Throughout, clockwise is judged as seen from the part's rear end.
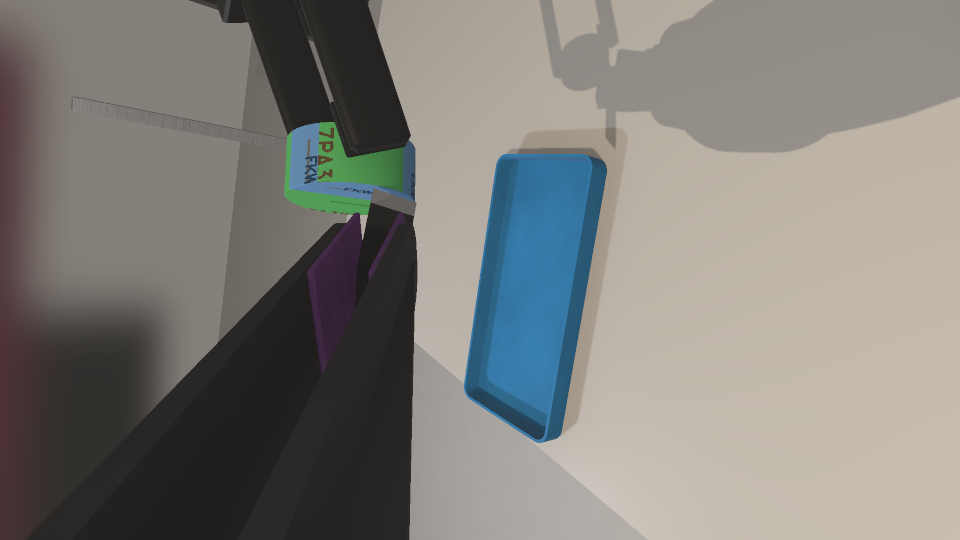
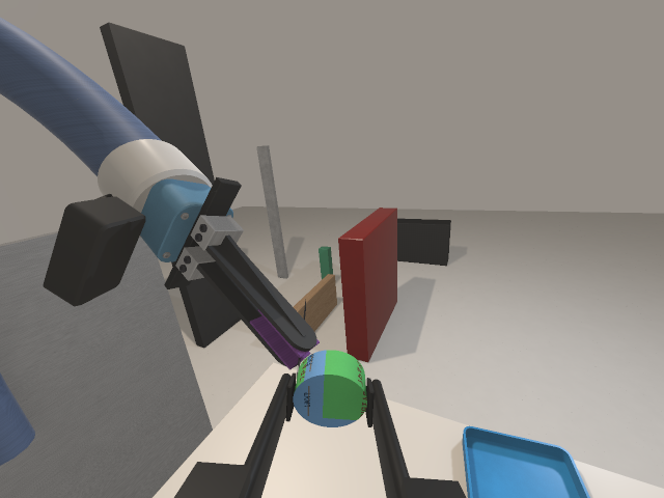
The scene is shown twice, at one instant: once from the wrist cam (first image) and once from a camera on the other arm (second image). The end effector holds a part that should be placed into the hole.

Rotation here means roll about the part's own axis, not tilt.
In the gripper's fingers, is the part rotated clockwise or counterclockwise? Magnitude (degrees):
clockwise, 30°
